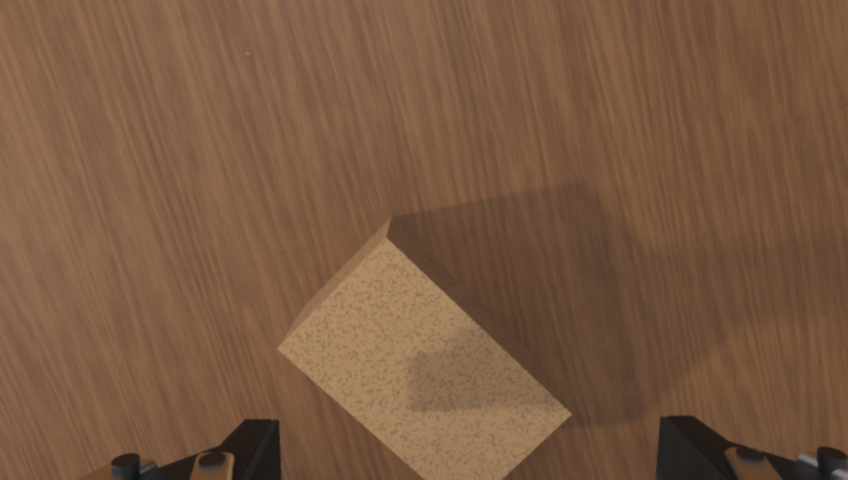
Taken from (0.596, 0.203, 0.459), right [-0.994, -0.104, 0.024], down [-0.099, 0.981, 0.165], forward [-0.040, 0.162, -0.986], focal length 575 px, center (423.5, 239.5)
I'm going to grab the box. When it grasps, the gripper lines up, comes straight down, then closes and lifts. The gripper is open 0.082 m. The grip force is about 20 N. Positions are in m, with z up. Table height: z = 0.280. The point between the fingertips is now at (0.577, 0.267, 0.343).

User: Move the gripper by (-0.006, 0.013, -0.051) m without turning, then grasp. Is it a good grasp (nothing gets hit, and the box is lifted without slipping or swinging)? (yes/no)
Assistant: no
